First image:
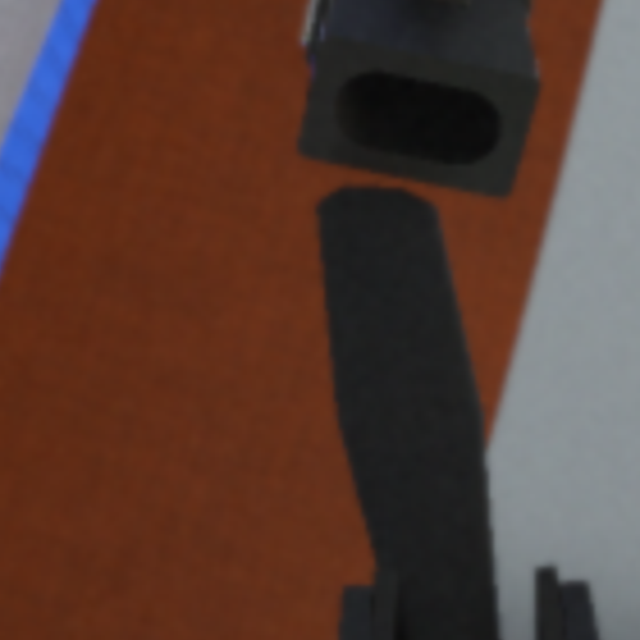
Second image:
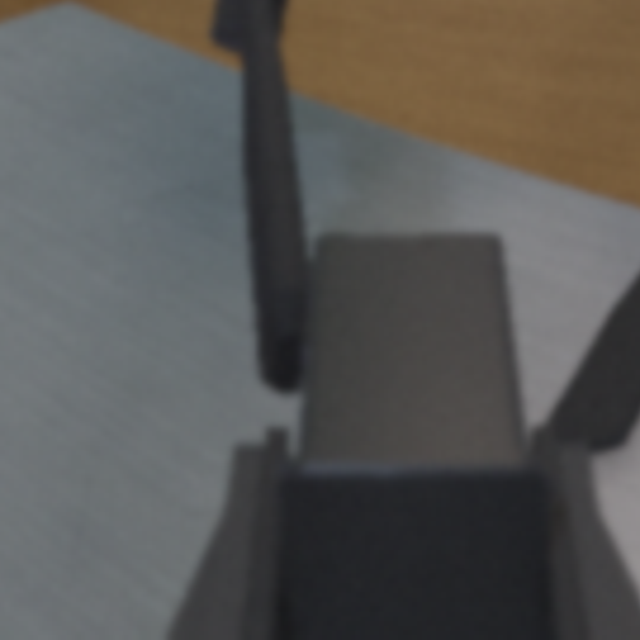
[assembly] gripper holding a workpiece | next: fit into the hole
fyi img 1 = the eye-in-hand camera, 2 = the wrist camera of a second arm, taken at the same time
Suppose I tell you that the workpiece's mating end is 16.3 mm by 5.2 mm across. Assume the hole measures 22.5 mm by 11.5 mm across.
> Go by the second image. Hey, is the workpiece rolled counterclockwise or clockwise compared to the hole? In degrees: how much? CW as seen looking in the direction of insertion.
5 degrees counterclockwise
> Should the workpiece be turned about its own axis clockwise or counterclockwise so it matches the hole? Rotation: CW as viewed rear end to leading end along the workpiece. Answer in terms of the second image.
Clockwise
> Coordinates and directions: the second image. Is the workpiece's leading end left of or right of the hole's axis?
Left
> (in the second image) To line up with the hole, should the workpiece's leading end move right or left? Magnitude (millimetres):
12.0 mm right
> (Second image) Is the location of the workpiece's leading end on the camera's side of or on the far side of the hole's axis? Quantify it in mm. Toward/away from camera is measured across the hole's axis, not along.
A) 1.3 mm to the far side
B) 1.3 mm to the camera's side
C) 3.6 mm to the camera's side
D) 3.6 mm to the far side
D
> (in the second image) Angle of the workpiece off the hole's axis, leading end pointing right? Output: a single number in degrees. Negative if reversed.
7
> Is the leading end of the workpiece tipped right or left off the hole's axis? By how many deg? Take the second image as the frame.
7 degrees right
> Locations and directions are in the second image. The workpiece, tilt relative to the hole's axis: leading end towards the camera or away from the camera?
Away
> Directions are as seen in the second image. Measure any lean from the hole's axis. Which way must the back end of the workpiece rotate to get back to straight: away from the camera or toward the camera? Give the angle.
Away from the camera, 8°
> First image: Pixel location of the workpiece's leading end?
(375, 195)
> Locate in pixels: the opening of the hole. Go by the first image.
(417, 119)
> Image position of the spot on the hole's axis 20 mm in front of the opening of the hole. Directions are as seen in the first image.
(417, 181)
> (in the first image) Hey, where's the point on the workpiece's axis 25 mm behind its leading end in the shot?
(392, 306)
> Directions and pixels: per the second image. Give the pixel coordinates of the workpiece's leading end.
(288, 365)
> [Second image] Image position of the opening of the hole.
(407, 349)
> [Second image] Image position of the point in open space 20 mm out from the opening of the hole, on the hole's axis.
(405, 247)
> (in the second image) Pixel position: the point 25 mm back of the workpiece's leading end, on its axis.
(274, 219)
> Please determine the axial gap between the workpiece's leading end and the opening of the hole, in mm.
1.0
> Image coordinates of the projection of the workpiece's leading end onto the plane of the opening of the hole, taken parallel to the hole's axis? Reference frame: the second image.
(288, 370)
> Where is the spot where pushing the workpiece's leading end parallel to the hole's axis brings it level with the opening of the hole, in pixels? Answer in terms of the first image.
(375, 192)
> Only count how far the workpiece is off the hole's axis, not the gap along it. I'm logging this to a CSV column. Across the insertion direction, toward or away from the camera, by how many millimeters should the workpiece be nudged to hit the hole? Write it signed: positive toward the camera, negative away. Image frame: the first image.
11.3
